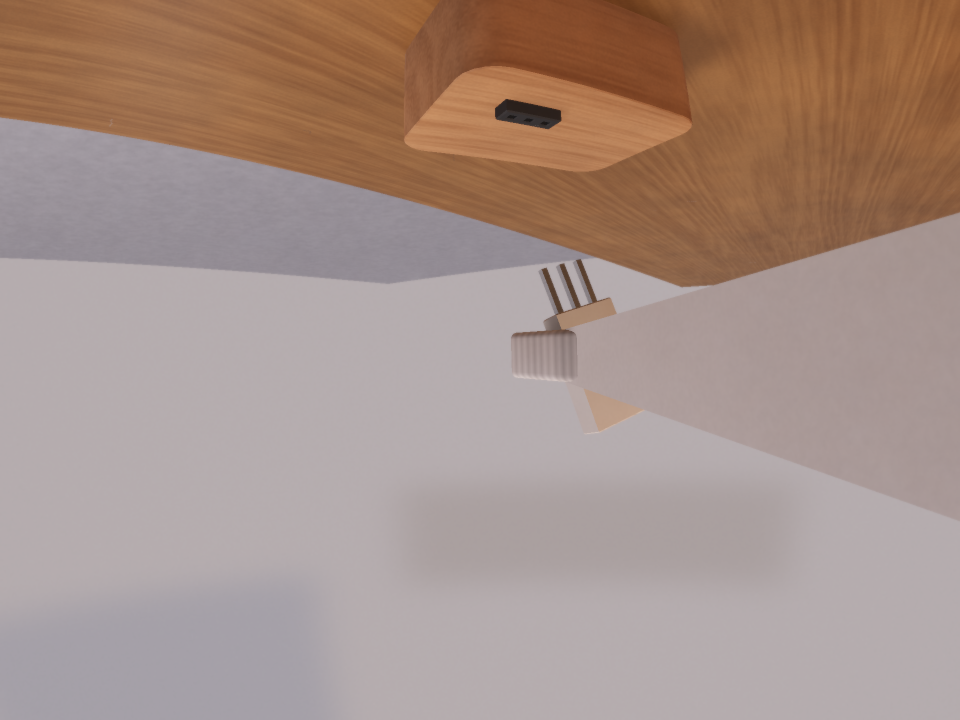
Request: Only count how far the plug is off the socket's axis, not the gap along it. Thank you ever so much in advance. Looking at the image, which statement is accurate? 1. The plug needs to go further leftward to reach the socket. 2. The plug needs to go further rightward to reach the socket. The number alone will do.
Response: 1
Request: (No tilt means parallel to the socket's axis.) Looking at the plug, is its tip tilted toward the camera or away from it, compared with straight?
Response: away
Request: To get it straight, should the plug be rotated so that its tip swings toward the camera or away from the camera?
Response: Toward the camera
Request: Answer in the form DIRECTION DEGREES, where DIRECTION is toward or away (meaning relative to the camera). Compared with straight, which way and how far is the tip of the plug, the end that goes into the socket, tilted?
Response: away 2
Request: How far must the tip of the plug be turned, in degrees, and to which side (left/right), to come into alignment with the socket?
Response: 19 degrees, right
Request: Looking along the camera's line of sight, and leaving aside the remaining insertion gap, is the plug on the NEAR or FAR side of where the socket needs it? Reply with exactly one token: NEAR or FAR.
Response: NEAR
